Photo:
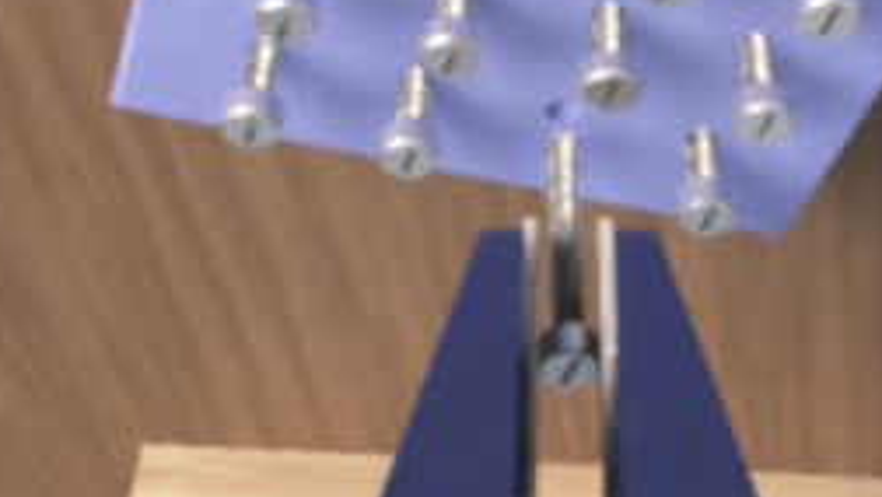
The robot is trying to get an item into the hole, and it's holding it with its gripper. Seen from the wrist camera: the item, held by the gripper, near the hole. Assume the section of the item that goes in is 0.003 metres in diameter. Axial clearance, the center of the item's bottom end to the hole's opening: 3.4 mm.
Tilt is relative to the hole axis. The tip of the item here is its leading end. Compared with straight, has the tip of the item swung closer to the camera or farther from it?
farther

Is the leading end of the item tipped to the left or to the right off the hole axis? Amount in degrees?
1° left

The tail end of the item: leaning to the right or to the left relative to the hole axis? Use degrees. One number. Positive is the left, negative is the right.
-1

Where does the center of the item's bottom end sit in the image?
[563, 140]

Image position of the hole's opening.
[561, 110]

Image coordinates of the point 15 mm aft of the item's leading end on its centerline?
[566, 269]

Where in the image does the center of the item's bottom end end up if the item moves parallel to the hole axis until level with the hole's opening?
[563, 113]

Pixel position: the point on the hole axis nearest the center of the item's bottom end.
[561, 138]

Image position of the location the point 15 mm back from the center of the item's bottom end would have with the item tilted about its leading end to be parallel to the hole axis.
[562, 274]
